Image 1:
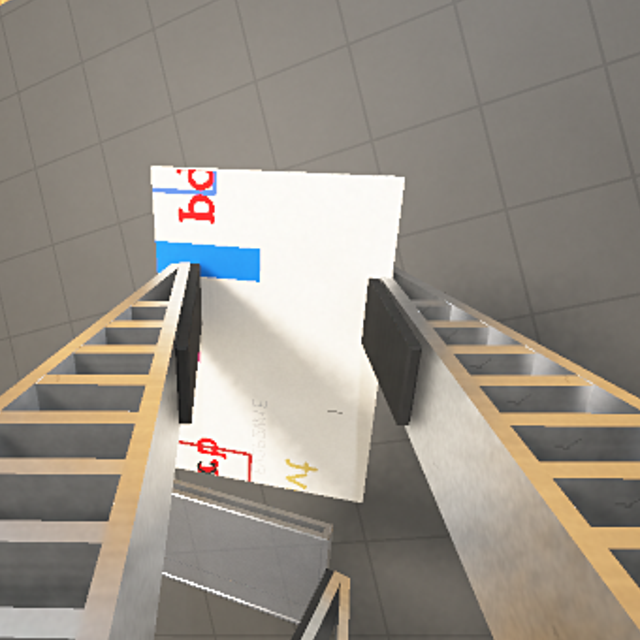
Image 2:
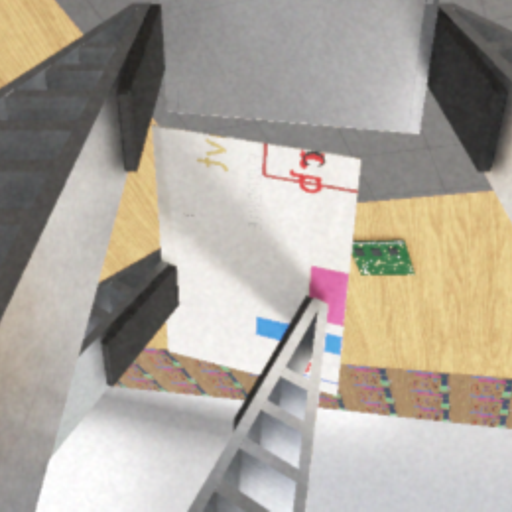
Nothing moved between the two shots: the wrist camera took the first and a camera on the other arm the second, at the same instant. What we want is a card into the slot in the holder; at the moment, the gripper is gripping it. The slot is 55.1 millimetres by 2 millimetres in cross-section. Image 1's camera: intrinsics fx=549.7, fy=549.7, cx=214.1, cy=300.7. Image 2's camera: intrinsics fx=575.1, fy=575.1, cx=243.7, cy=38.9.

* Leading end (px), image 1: (262, 483)

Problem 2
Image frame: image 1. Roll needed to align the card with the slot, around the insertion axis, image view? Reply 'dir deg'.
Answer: cw 6

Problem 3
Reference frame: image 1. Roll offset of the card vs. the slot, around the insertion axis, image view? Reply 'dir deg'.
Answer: ccw 6
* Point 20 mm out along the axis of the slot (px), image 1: (228, 446)
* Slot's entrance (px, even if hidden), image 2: (290, 116)
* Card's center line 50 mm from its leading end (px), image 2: (250, 286)
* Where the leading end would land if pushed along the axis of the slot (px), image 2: (252, 109)

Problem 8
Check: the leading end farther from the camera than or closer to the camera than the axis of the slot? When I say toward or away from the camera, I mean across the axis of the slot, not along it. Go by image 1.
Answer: Closer

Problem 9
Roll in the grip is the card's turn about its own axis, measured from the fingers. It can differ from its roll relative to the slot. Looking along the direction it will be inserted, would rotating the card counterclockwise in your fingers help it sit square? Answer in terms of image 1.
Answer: Yes

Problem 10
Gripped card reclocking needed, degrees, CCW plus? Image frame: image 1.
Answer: +14°
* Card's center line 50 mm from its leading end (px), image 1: (266, 322)
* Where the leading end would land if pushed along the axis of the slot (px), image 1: (261, 507)
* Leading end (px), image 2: (251, 140)
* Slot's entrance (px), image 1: (228, 501)

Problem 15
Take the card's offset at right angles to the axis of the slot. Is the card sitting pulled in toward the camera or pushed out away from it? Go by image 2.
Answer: Pushed out away from the camera, 2.5 mm.

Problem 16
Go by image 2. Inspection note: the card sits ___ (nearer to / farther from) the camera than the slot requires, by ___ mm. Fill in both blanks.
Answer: Farther from, 2.5 mm

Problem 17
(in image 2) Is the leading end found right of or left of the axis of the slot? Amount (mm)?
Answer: Left, 9.3 mm

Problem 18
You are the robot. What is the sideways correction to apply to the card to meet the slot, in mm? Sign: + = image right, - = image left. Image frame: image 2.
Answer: +9.3 mm
